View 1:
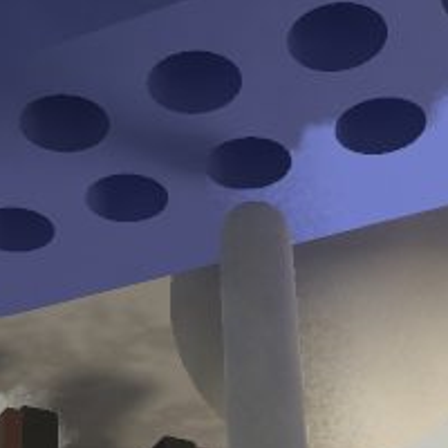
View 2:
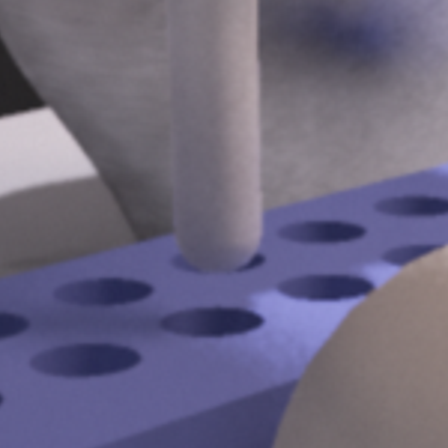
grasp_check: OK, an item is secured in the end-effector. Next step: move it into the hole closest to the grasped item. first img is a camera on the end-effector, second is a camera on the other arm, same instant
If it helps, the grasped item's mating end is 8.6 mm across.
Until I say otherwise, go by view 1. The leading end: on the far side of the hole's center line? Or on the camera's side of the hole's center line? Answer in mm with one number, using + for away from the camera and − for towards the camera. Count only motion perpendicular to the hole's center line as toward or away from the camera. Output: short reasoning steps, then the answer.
View 1: leading end at (253, 207), hole at (248, 164)
View 2: leading end at (219, 271), hole at (212, 321)
Let g be the gap along the axis, d the offset away from view 1's camera, and s the offset to the right in view 1
s ≈ 0.3 mm
In view 1 it looks 5.2 mm out along the axis: 0.8 g + 0.6 d = 5.2
In view 2 it looks 5.0 mm out along the axis: 0.96 g - 0.27 d + 0.12 s = 5.0
Solving: g = 5.5 mm, d = 1.3 mm
=> 1.3
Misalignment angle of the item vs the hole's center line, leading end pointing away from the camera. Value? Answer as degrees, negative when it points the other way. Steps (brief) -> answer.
Leading end at (253, 207)
20 mm back along its center line: (261, 354)
If it were straight, that would be at (261, 354)
The difference has a component of 0.0 px towards the camera
At about 4.19 px/mm, that's 0.0 / 4.19 = 0.0 mm
Its back end leans asin(0.0 / 20) = 0° that way
=> 0
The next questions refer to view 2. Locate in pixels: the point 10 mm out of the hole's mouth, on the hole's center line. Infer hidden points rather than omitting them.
(209, 225)
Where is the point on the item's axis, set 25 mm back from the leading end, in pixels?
(211, 21)
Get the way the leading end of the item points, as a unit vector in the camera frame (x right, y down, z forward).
[-0.01, 0.96, 0.28]
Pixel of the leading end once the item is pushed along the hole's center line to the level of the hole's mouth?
(220, 324)
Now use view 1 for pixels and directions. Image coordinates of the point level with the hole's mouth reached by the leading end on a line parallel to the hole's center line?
(251, 170)
